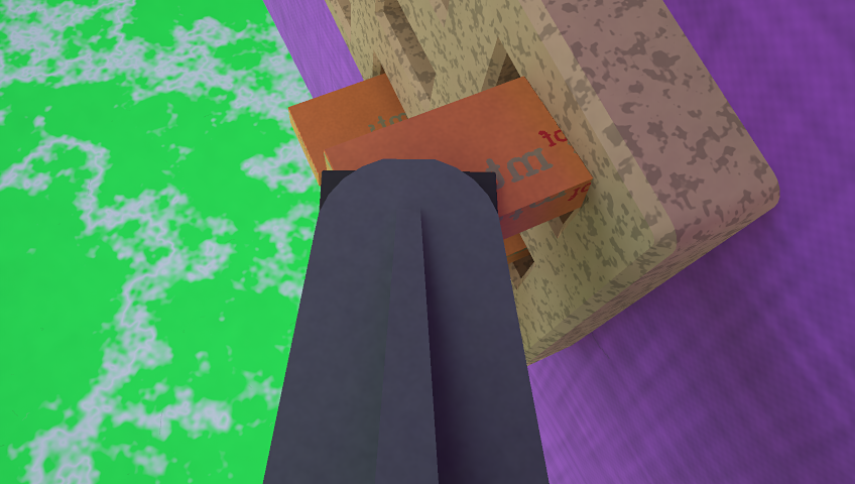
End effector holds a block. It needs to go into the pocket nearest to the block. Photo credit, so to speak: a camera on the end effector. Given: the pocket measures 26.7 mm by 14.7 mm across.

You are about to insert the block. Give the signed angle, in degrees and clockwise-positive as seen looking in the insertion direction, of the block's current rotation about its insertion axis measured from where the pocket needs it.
-8.9°
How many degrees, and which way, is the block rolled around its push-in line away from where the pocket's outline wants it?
8.9° counterclockwise.
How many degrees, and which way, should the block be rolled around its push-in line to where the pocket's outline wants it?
8.9° clockwise.
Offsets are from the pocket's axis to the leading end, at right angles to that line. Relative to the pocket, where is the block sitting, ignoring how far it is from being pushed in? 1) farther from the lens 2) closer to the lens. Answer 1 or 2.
2
